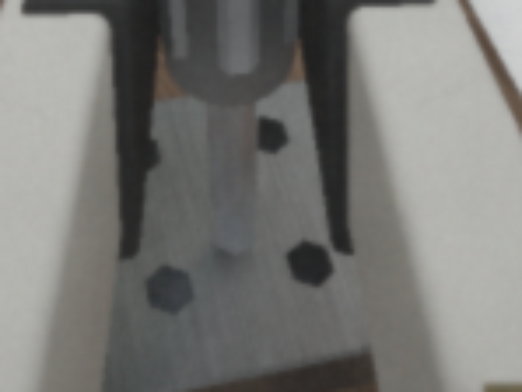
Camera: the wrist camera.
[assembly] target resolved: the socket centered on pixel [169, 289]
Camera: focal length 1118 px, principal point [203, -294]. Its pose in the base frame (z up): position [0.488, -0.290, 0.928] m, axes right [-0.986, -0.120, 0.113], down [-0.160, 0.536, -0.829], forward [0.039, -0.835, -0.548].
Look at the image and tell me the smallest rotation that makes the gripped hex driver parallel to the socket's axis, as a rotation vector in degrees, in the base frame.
[3, -8, 0]

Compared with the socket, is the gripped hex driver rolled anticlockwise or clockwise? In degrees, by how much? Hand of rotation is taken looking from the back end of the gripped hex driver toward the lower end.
clockwise, 14°

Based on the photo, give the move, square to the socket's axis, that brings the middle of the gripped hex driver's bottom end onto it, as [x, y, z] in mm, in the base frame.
[8.0, 8.3, 0.0]

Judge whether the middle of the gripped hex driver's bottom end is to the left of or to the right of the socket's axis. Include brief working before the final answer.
Lower end at [235, 235], socket at [169, 289]
Gap along the axis ≈ 1.9 mm
Pushed straight in, it lands at [233, 242]
Its miss has a component of 53.4 px to the right
Scale that way ≈ 7.24 px/mm
Offset = 53.4 / 7.24 = 7.4 mm
Final answer: right

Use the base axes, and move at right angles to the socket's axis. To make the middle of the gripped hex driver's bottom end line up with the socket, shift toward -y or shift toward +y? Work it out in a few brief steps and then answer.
Move to the right ≈ -7.4 mm, along [-1.00, 0.07, 0.00]
Move away from the viewer ≈ -8.9 mm, along [-0.07, -1.00, 0.00]
y: -7.4 × 0.07 + -8.9 × -1.0 = 8.4 mm
Final answer: +y

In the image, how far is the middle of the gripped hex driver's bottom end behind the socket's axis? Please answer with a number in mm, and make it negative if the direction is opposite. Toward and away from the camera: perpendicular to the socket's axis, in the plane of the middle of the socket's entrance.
8.9

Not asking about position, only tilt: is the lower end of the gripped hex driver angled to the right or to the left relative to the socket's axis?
right

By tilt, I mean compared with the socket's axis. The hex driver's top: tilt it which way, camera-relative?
Away from the camera.
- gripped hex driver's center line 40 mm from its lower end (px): [229, 57]
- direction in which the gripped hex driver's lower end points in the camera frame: [0.03, 0.81, 0.58]
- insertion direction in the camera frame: [-0.11, 0.83, 0.55]
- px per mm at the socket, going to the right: 7.4
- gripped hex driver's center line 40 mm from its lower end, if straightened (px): [277, 47]
